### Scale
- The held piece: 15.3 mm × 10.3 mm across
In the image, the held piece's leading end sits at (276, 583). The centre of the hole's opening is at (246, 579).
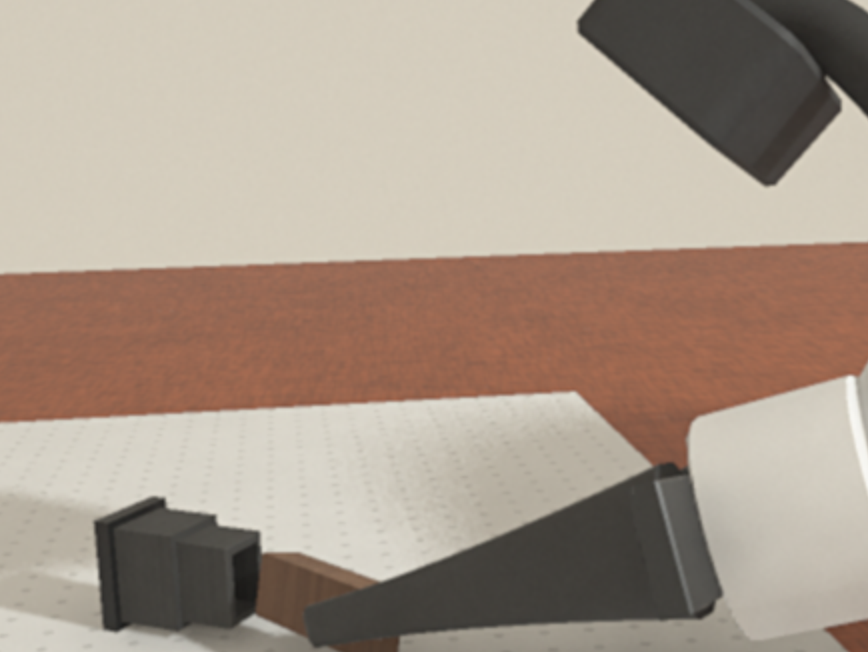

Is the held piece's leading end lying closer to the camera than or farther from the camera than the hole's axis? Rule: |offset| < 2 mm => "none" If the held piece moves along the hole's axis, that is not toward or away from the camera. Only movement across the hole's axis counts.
none
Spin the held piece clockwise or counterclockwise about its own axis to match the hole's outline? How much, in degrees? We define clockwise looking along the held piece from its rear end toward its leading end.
counterclockwise, 12 degrees
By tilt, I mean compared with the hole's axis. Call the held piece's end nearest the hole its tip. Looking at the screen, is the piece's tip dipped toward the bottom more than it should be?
No
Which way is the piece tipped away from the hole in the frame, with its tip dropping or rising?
rising
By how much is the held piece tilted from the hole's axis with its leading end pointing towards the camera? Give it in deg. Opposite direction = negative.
-22
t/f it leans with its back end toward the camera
true
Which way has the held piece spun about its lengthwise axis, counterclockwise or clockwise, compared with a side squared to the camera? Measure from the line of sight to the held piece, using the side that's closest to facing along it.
counterclockwise
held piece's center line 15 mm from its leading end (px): (313, 598)
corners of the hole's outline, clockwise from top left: (231, 555), (257, 541), (261, 603), (235, 618)
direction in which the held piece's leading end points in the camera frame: [-0.64, -0.13, 0.76]
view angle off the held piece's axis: 38 degrees
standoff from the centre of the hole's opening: 9 mm
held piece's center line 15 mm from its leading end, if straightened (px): (331, 591)
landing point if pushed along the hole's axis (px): (246, 578)
